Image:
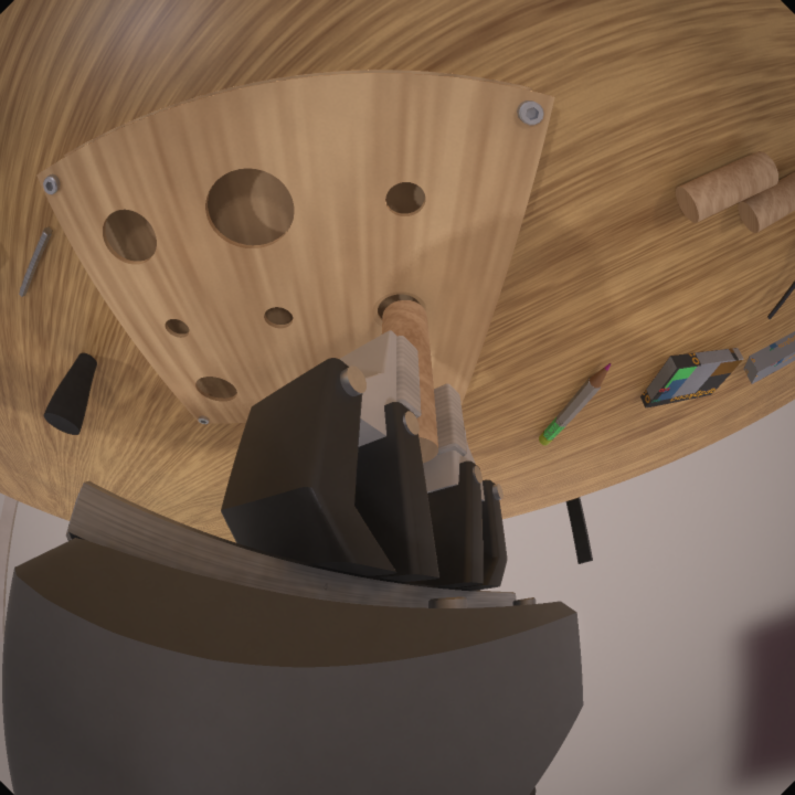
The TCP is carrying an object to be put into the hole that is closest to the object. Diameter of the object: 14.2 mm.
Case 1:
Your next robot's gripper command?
Swing the object's rear end 3 degrees right and 6 degrees away from the camera, pivoting on its tip. Shift the object 1.5 mm left and 1.4 mm away from the camera. Then guide it straight in.
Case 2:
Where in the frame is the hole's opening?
(399, 312)
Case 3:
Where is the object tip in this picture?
(404, 317)
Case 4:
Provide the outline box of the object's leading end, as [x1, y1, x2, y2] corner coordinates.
[382, 300, 427, 334]
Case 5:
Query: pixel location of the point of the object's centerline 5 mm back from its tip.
(405, 328)
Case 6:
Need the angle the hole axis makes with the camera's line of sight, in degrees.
44 degrees
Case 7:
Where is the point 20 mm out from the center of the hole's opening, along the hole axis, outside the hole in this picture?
(404, 359)
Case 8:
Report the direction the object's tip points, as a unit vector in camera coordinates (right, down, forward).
[0.00, -0.79, 0.61]
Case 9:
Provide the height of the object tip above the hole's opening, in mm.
4.2 mm
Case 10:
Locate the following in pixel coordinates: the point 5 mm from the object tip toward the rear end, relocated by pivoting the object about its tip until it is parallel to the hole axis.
(406, 329)
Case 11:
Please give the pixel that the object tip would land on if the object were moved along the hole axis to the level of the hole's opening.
(403, 308)
